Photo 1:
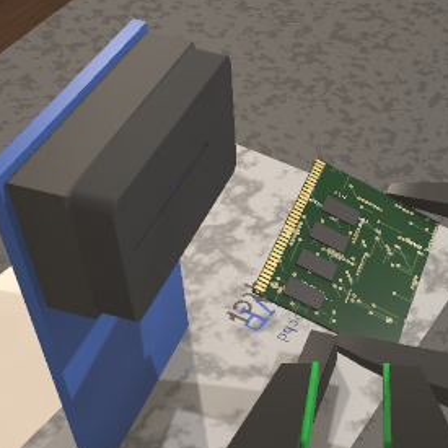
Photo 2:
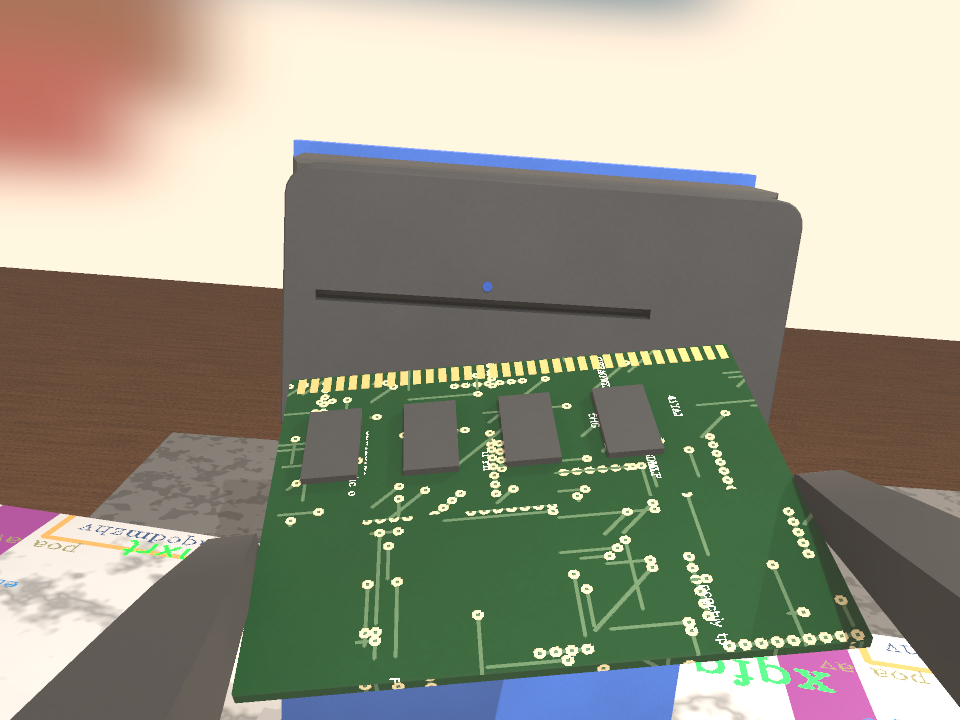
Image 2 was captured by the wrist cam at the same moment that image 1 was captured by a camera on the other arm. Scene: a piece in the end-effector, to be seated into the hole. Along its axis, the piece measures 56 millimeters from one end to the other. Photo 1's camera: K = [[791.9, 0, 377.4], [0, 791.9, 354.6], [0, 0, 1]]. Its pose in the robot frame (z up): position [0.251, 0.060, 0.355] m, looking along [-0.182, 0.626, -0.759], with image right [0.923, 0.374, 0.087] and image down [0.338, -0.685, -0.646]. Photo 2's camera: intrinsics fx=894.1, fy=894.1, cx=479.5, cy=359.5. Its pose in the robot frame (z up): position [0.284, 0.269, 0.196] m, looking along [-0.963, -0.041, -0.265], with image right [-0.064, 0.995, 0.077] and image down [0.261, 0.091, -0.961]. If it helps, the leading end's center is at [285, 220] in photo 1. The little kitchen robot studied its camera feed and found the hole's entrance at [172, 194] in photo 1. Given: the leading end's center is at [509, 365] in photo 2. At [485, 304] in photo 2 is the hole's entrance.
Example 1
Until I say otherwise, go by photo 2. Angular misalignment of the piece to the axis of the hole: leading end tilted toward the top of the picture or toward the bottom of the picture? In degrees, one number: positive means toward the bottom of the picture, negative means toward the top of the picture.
-20

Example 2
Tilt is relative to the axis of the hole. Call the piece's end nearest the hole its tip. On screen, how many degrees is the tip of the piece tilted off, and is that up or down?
20°, up

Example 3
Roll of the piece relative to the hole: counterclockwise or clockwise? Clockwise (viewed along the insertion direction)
Counterclockwise

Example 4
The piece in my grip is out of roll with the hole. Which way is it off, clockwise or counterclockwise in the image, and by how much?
Counterclockwise, by 9°.

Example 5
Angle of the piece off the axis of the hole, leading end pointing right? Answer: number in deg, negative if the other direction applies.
1
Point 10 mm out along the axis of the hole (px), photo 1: [197, 200]
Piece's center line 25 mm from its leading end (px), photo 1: [345, 251]
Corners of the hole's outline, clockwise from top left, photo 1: [206, 142], [207, 147], [133, 254], [132, 249]
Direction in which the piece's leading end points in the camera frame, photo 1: [-0.88, -0.43, -0.18]
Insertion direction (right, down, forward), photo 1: [-0.97, -0.24, 0.09]
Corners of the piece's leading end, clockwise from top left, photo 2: [299, 378], [717, 343], [716, 351], [301, 386]
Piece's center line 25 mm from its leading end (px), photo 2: [525, 472]
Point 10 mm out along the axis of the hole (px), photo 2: [489, 315]
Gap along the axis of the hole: 45.3 mm
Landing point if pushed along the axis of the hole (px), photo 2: [486, 304]
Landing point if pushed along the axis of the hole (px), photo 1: [172, 194]
